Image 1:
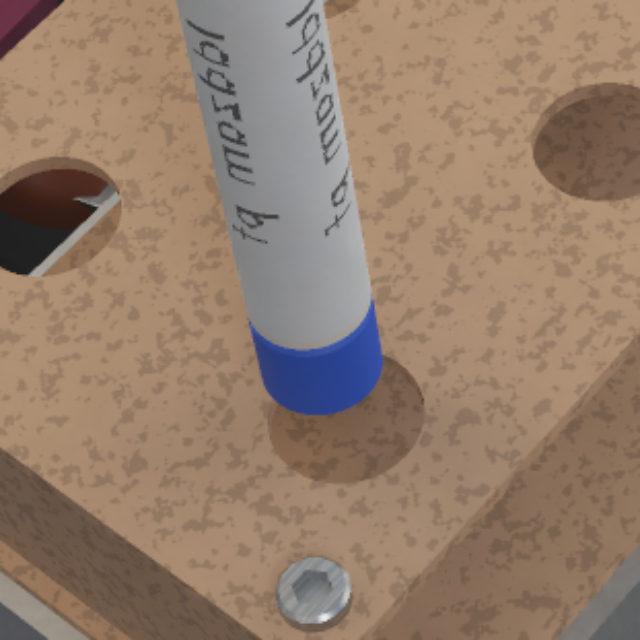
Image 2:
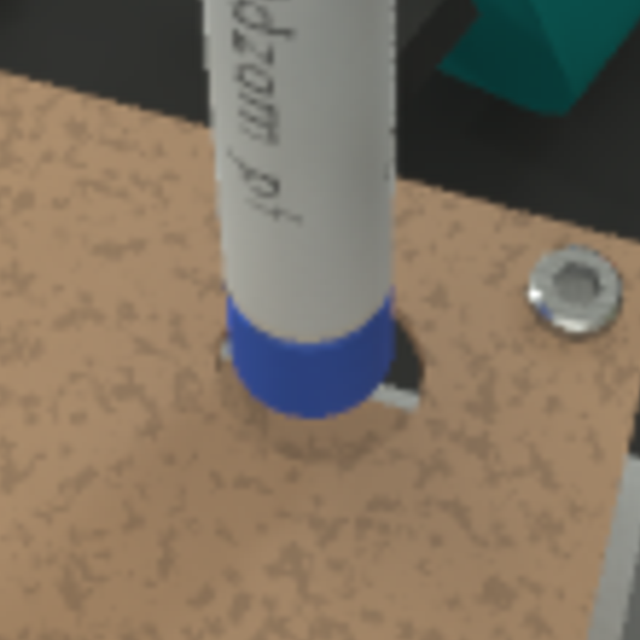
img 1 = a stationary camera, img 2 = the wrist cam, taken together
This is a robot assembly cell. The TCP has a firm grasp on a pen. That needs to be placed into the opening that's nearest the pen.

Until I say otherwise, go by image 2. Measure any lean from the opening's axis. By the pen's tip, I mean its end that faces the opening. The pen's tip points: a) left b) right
b
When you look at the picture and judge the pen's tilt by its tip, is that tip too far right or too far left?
The tip is too far right.
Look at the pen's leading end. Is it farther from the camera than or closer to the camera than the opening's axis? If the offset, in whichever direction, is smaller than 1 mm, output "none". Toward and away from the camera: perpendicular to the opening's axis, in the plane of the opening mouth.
Closer
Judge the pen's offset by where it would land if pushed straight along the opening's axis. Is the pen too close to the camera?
Yes.
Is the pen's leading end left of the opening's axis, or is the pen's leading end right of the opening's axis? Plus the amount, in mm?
Left, 1 mm
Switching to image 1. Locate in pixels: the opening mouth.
x=345, y=415
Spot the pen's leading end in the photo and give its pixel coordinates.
x=323, y=371
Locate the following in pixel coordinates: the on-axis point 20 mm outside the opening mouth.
x=314, y=282
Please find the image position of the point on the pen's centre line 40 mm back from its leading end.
x=260, y=57
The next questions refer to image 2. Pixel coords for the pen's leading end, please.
x=311, y=350
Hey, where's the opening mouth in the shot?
x=320, y=364
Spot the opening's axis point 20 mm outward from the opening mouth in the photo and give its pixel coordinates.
x=328, y=199
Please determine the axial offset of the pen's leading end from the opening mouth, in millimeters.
5 mm
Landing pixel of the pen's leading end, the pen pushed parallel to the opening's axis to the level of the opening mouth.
x=310, y=388
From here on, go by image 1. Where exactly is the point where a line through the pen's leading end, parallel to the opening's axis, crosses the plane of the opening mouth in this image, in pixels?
x=330, y=403
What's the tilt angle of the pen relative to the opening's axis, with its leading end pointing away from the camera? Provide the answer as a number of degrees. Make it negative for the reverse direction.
-2
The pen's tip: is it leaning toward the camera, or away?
toward
